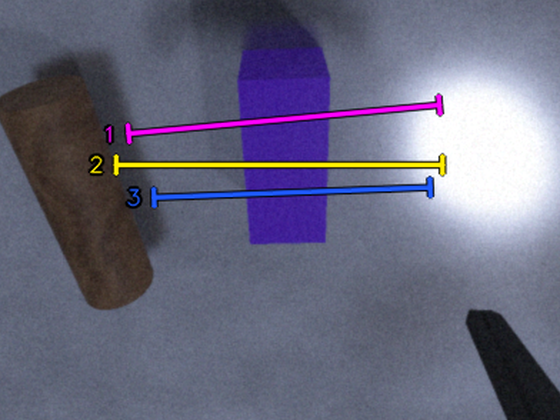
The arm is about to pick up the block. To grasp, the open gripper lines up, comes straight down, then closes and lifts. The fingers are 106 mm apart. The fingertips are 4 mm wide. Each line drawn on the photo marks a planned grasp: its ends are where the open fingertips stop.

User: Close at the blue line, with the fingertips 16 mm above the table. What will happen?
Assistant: It's held firmly, and lifts cleanly.
